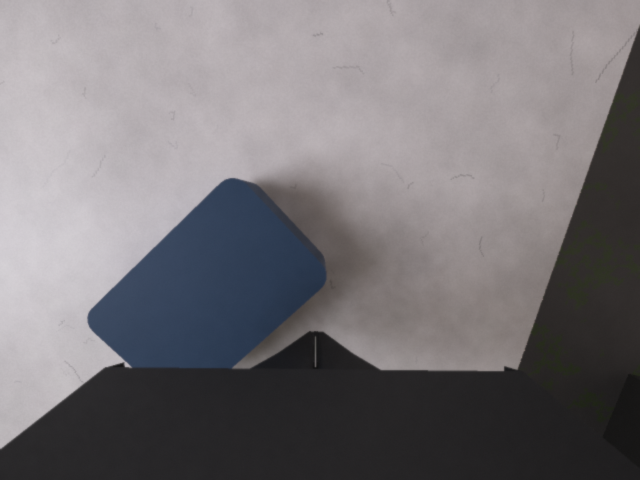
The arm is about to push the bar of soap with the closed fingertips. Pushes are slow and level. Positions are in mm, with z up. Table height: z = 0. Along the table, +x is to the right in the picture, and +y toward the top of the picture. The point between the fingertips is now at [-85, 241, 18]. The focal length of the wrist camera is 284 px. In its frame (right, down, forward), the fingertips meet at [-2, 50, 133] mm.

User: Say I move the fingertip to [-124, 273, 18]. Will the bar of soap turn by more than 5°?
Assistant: Yes.
